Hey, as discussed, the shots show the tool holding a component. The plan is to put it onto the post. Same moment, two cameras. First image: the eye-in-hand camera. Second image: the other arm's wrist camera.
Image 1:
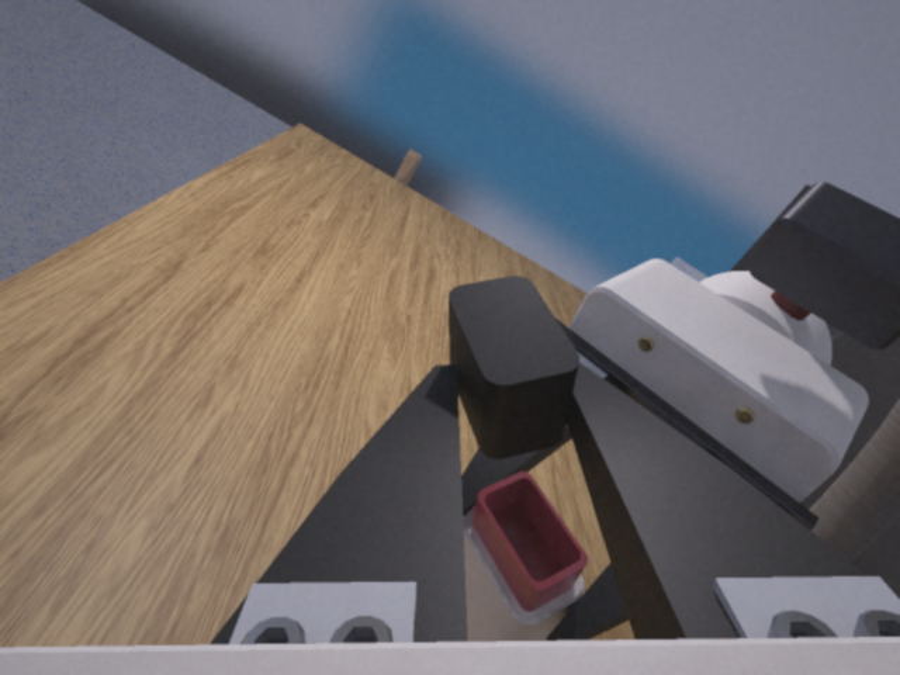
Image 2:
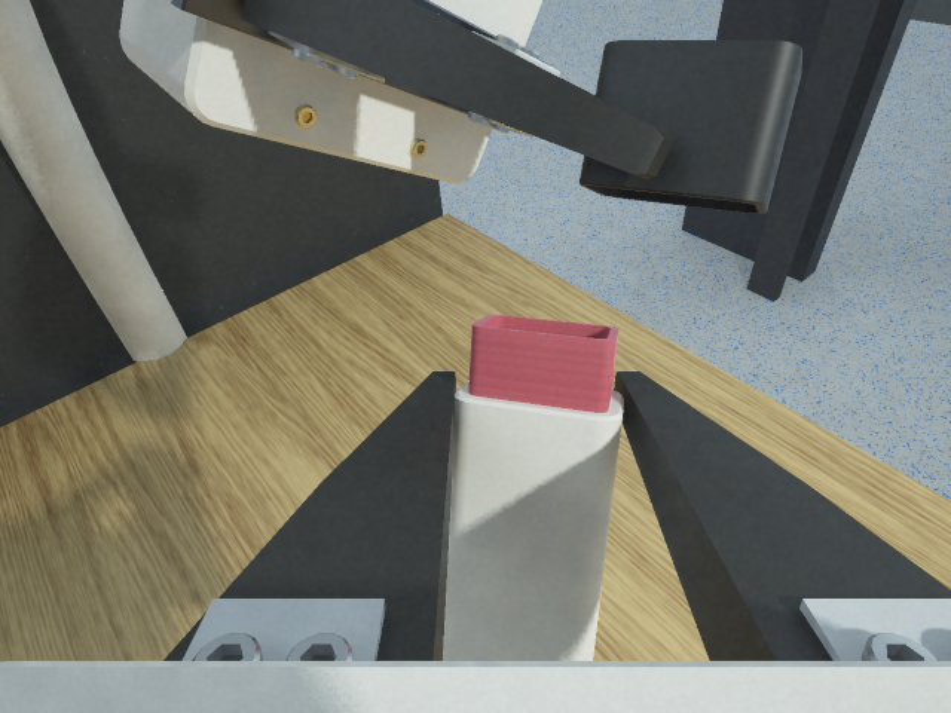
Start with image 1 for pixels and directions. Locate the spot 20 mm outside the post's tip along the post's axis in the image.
(550, 478)
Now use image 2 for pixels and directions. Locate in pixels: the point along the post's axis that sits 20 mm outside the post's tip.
(557, 210)
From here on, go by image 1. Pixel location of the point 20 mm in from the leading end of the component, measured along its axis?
(509, 328)
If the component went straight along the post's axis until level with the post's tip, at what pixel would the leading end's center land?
(489, 460)
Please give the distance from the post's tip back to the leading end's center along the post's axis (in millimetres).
22.7 mm
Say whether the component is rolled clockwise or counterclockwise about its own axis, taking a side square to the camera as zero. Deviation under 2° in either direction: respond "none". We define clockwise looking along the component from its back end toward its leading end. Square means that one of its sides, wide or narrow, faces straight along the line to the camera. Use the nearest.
Counterclockwise
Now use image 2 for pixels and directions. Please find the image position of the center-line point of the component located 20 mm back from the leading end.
(700, 67)
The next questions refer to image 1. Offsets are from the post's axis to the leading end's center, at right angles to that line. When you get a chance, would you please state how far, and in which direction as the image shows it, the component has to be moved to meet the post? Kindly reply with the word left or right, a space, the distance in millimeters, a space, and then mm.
right 13.3 mm
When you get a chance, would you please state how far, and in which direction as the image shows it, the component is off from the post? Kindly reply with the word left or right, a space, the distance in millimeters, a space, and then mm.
left 13.3 mm
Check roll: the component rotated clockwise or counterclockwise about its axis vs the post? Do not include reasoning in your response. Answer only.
Clockwise
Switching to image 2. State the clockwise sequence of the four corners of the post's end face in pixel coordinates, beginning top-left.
(469, 325), (489, 313), (619, 327), (616, 341)
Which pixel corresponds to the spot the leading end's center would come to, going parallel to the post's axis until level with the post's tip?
(653, 338)
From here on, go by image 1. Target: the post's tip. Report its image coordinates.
(531, 526)
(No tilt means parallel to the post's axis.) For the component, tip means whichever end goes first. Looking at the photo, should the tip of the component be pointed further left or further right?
It should be pointed further left.
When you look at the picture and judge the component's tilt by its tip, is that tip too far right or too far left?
The tip is too far right.
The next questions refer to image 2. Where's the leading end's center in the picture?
(671, 199)
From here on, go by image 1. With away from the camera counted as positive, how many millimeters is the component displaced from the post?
12.5 mm
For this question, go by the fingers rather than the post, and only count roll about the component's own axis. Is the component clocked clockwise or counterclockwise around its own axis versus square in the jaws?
Counterclockwise
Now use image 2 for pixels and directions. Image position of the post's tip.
(547, 326)
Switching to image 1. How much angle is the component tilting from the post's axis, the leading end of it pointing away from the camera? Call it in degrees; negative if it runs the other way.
-0.9
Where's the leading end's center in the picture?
(503, 400)
